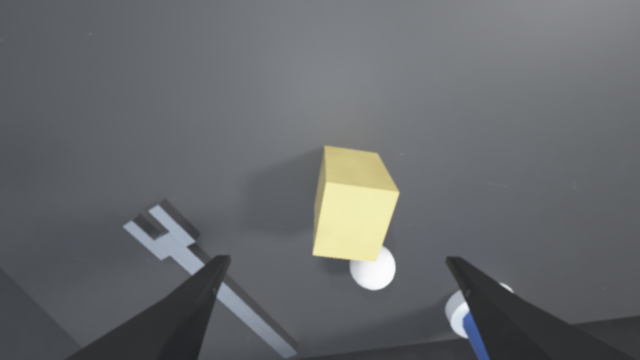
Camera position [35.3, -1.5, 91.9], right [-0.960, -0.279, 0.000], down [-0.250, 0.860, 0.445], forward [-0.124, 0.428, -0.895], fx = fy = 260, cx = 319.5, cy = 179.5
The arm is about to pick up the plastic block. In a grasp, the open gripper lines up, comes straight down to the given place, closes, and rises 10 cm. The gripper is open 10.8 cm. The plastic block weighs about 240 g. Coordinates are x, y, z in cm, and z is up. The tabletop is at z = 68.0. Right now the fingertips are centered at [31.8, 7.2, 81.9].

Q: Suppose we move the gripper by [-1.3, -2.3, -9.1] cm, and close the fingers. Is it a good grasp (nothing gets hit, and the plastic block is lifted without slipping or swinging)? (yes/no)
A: no

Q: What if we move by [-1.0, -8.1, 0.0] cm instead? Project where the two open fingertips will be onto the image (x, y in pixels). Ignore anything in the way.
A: [285, 105] and [573, 107]

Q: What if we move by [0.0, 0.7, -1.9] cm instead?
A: [239, 243] and [425, 244]

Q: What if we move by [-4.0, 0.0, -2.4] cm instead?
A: [309, 243] and [487, 244]

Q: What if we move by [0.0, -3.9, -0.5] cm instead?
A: [245, 186] and [482, 188]

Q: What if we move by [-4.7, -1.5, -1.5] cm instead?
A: [328, 236] and [523, 237]

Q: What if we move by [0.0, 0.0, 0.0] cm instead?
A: [230, 257] and [445, 258]

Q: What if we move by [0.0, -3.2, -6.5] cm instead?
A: [267, 153] and [427, 154]
